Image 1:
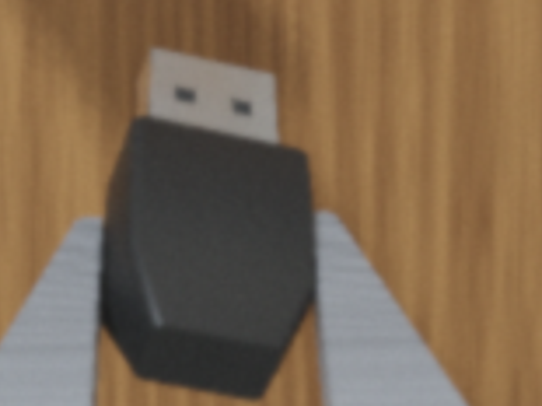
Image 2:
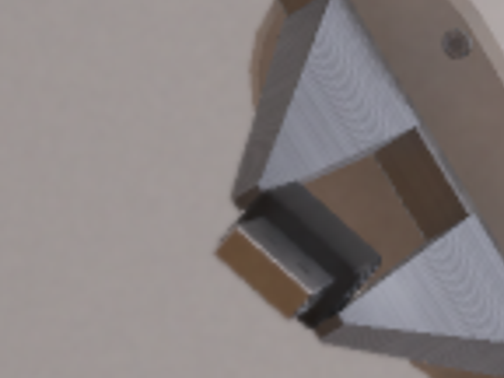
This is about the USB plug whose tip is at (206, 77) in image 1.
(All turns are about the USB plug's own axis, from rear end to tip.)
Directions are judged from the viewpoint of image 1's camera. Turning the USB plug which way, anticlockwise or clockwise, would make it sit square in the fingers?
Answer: Anticlockwise
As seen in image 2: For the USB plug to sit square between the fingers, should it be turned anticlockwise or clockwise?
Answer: Clockwise
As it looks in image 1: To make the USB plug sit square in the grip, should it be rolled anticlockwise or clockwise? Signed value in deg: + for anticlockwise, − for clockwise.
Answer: 17
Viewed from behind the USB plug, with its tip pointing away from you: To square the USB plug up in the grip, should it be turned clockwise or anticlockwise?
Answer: Anticlockwise
